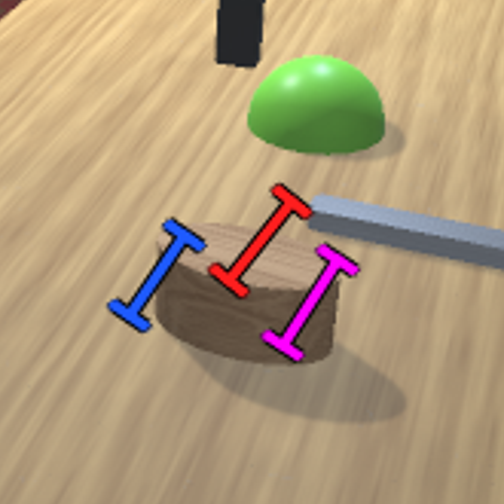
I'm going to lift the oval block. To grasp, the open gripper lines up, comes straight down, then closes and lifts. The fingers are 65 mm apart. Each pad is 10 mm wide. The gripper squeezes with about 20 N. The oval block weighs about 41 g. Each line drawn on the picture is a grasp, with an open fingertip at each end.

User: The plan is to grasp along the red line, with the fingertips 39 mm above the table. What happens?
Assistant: The fingers miss it, and close on air.
